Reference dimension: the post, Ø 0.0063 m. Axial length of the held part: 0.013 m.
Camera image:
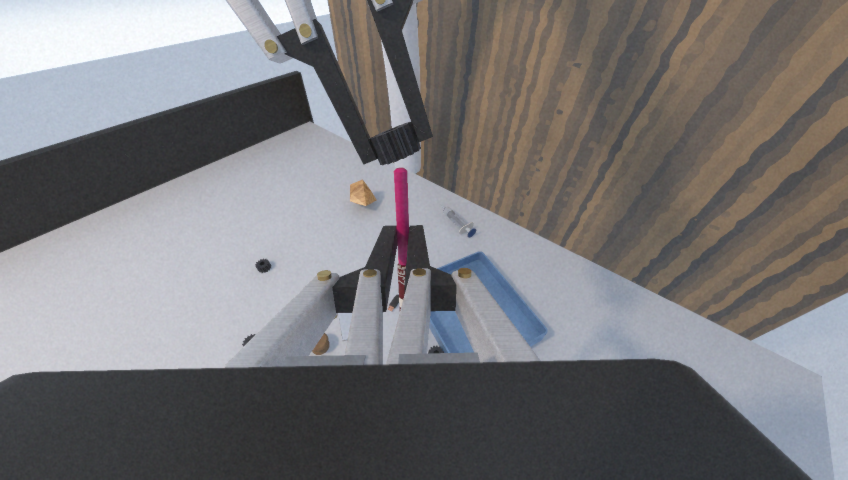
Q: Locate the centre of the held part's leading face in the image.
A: (400, 156)
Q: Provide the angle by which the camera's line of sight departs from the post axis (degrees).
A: 80
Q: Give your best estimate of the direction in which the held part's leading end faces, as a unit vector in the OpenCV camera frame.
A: [0.35, 0.84, 0.41]
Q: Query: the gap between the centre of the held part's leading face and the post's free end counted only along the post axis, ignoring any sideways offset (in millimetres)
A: 4
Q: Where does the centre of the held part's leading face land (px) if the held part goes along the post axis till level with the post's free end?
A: (400, 164)
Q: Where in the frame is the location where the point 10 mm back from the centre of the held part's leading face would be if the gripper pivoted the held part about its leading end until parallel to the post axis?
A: (399, 134)
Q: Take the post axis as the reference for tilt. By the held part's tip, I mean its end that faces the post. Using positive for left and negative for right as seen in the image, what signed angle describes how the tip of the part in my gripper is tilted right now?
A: -20°
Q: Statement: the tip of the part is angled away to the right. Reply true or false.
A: true
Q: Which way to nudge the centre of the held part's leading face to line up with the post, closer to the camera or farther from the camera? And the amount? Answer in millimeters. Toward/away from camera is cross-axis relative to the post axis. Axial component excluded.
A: Can't tell exactly from this view: probably between 17 mm closer and 6 mm closer. I'd look again from closer, or from another side.
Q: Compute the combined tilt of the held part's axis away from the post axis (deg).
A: 20
